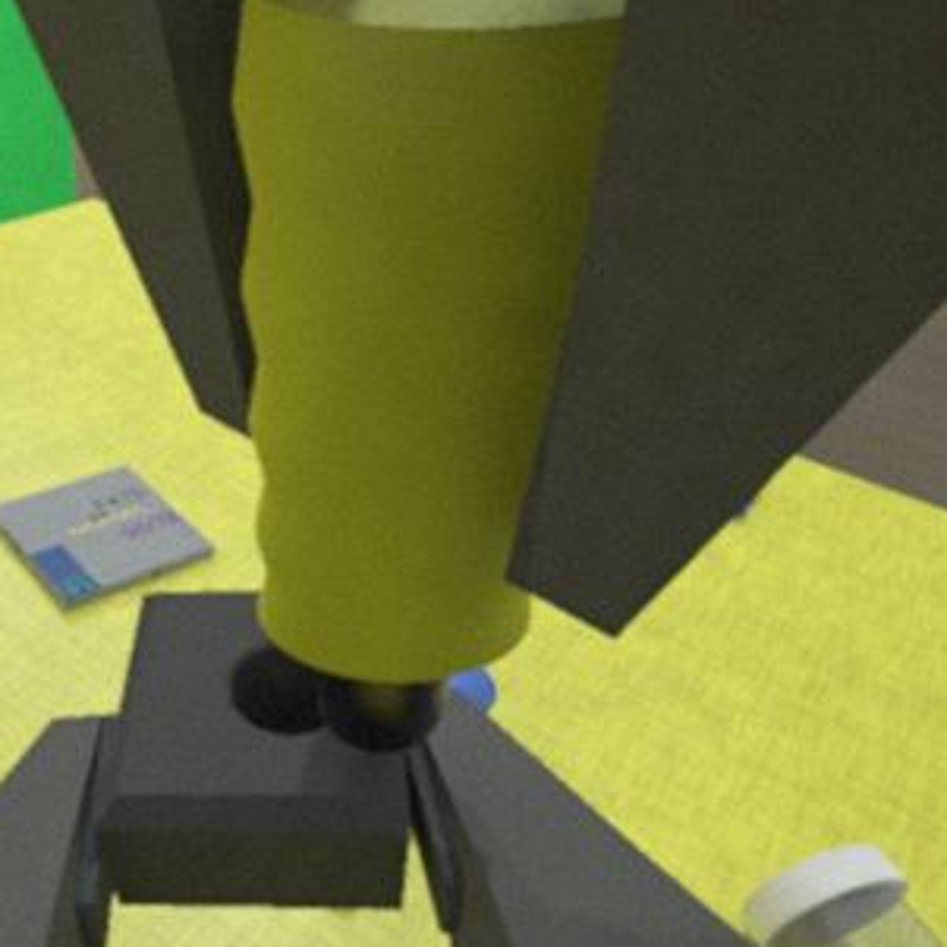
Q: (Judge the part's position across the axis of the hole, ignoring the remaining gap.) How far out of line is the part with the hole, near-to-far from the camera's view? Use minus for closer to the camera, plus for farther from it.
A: -6.1 mm
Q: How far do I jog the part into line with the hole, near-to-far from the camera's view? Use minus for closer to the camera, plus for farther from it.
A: +6.1 mm
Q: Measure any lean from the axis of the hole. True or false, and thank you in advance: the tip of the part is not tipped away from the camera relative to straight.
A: False
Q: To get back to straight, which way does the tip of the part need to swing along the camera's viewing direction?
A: Toward the camera
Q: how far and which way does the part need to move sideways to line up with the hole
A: 8.2 mm left
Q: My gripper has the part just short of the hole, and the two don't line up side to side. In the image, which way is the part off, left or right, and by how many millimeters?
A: Right, 8.2 mm
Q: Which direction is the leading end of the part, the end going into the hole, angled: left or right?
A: left
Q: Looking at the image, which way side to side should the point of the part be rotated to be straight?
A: Right
